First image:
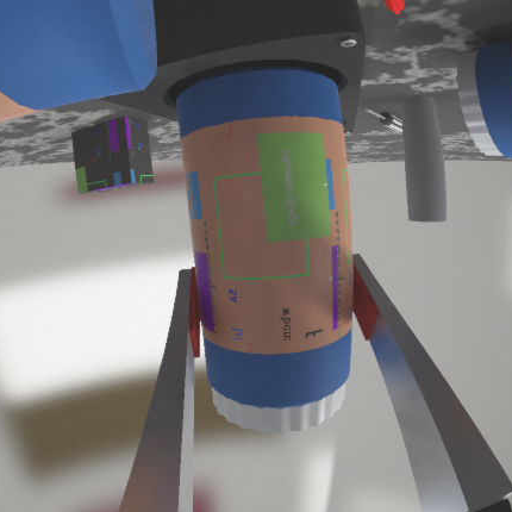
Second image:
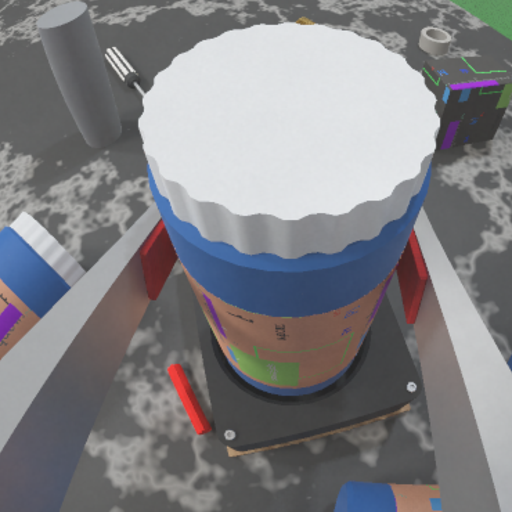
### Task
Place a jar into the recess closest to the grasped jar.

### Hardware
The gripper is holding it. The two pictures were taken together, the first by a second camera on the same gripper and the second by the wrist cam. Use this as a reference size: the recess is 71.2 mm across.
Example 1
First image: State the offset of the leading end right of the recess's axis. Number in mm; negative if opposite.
0
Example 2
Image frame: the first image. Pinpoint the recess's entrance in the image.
[255, 91]
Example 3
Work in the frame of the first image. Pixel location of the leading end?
[256, 91]
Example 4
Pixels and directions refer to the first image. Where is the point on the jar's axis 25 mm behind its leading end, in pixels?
[263, 150]
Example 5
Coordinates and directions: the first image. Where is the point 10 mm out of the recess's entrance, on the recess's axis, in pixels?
[258, 114]
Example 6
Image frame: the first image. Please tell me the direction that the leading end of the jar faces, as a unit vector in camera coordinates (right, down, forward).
[-0.11, -0.97, -0.24]
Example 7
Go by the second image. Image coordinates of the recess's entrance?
[290, 326]
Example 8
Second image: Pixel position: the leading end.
[290, 328]
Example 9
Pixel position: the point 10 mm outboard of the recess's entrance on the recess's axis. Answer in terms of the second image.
[290, 319]
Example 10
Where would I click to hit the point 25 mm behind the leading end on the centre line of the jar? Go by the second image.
[290, 308]
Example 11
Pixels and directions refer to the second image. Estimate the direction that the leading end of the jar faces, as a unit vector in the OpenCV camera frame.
[-0.04, 0.65, 0.76]
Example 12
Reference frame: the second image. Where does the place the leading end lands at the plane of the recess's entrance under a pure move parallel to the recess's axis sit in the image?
[290, 328]
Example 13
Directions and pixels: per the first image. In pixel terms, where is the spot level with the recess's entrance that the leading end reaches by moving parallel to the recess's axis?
[256, 91]
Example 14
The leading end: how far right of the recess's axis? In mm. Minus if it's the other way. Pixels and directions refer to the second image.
0
